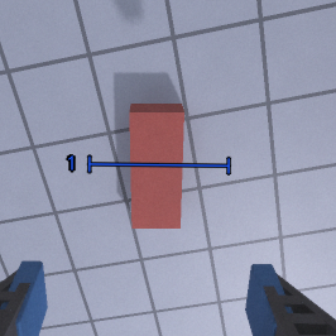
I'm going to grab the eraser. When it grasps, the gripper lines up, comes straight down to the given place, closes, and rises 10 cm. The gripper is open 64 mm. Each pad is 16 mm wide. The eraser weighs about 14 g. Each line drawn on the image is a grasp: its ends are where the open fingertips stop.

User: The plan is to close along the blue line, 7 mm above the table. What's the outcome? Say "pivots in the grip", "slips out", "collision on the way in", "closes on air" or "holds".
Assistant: holds
